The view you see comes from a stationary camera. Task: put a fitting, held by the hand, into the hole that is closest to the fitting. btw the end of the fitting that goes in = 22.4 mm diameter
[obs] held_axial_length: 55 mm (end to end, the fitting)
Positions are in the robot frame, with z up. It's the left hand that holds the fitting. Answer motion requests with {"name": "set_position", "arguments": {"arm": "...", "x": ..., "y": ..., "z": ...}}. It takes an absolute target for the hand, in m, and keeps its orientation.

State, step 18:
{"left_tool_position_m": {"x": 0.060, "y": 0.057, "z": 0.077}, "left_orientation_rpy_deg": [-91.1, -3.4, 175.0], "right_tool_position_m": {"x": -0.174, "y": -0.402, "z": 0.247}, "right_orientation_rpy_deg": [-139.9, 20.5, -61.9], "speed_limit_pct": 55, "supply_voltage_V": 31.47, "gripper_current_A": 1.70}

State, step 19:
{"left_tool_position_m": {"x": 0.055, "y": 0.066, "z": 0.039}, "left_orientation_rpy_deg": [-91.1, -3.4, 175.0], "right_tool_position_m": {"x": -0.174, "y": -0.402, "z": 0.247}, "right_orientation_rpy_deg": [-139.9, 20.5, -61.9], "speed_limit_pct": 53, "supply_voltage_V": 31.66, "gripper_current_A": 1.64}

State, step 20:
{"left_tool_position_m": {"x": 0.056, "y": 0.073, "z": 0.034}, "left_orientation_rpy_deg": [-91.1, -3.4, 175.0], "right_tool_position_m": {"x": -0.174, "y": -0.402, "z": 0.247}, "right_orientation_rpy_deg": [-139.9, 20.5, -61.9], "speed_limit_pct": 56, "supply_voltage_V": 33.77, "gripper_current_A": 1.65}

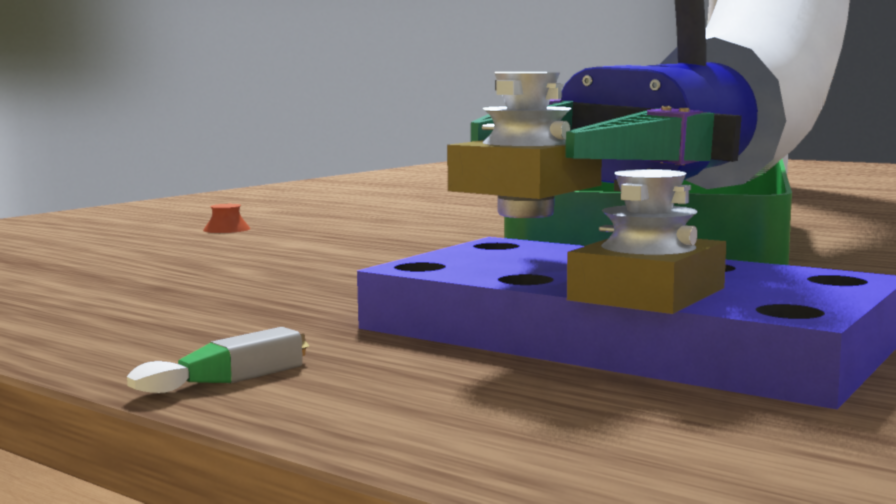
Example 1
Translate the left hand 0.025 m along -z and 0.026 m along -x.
{"name": "set_position", "arguments": {"arm": "left", "x": 0.030, "y": 0.073, "z": 0.009}}
